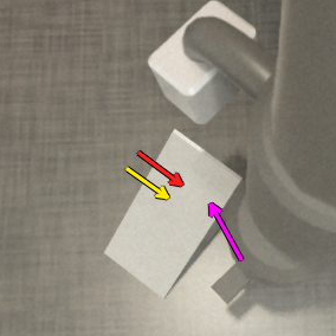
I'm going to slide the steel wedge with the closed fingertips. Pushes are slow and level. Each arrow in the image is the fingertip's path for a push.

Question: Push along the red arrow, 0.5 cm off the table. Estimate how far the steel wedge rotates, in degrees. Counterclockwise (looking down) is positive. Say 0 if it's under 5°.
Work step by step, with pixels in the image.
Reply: The push goes from (139, 153) to (180, 184).
In the image, it goes mostly right.
The center of mass is at (182, 205). Projected to the push's height, it's at (184, 209).
The push's line passes above the center of mass.
Pushing right, above the center of mass, turns it clockwise.
Answer: -18
